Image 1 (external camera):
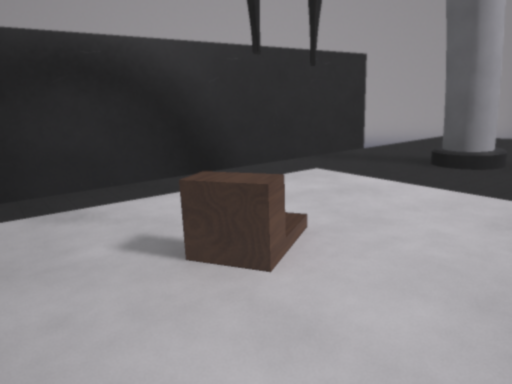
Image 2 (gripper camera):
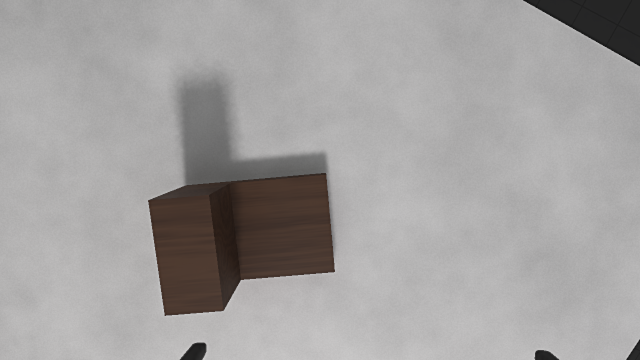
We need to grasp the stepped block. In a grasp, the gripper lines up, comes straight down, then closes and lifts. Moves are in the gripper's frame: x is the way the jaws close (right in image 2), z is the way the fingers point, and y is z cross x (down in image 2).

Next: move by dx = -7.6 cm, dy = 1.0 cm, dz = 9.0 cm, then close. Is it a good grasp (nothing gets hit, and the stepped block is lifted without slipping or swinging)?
Yes.

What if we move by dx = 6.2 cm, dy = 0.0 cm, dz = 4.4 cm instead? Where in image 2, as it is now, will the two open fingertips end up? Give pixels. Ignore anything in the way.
(396, 292) and (638, 297)

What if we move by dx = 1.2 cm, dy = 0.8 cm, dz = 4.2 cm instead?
(267, 311) and (508, 316)

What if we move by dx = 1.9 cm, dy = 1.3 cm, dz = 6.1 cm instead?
(289, 302) and (504, 307)

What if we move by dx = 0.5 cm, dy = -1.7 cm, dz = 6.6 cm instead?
(260, 232) and (473, 236)

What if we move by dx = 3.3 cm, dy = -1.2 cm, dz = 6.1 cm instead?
(324, 248) and (543, 253)

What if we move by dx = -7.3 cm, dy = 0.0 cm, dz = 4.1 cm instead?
(49, 288) and (290, 293)
